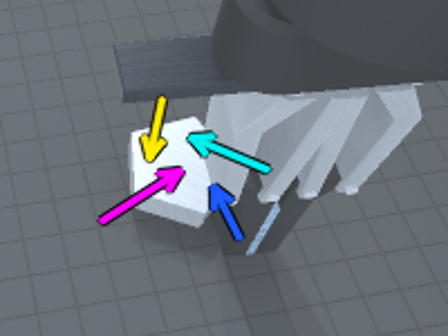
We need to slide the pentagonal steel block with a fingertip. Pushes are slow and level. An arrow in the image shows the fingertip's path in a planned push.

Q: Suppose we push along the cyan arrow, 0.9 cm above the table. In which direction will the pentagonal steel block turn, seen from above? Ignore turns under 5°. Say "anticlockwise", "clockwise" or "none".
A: anticlockwise

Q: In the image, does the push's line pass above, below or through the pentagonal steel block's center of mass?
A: Above it

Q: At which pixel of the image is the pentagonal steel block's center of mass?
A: (178, 170)

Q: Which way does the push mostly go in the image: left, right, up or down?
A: left
